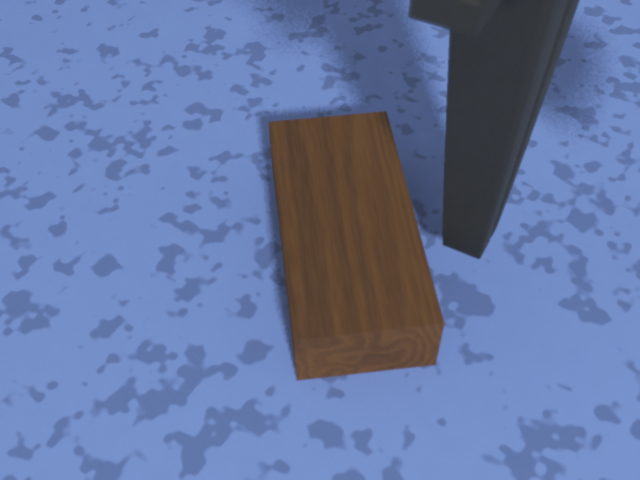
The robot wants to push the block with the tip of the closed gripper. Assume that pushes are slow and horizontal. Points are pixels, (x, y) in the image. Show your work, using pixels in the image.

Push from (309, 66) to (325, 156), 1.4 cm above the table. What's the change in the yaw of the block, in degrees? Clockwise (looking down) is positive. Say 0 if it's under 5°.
Center of mass: (345, 233)
Looking along the push, its line passes 0.2 cm right of the center of mass.
That leaves almost no lever to turn it.
Answer: 0
